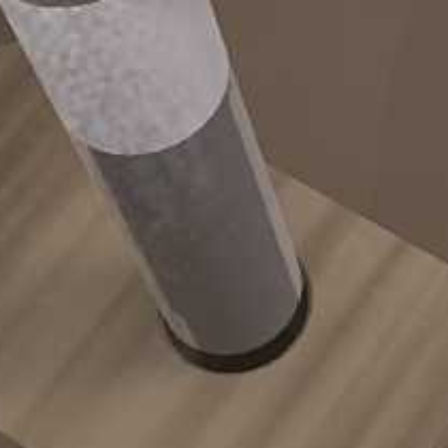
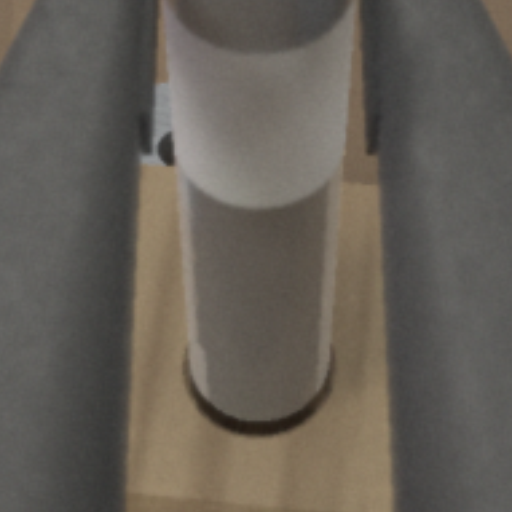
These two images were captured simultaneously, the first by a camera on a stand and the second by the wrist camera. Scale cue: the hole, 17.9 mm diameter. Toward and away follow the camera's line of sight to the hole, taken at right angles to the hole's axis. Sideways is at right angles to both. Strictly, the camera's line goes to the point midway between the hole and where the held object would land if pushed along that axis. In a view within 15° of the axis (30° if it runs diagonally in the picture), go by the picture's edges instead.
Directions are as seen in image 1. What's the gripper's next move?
It's lined up and straight, so slide it straight in.

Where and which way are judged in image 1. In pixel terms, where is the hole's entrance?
(235,302)

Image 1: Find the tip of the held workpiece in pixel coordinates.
(232,292)

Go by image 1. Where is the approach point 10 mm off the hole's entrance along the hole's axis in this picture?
(220,268)

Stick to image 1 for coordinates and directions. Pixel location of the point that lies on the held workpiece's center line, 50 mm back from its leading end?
(141,78)

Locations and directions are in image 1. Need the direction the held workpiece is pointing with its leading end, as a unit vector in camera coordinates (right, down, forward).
[0.04, 0.50, 0.87]

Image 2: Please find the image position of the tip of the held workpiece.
(259,359)

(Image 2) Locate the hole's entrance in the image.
(259,366)

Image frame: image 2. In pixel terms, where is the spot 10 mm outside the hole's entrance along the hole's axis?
(259,328)

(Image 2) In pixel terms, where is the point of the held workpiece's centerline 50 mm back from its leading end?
(259,135)

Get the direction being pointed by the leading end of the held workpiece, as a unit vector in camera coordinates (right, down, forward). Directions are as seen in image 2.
[-0.03, 0.62, 0.79]

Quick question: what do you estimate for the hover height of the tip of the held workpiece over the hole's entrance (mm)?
2.6 mm

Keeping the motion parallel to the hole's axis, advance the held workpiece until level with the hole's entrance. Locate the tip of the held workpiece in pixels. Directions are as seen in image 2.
(259,368)

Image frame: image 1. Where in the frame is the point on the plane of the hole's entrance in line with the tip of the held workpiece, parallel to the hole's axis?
(236,300)

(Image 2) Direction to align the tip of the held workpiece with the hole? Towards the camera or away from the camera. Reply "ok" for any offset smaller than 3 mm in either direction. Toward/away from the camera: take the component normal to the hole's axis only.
ok
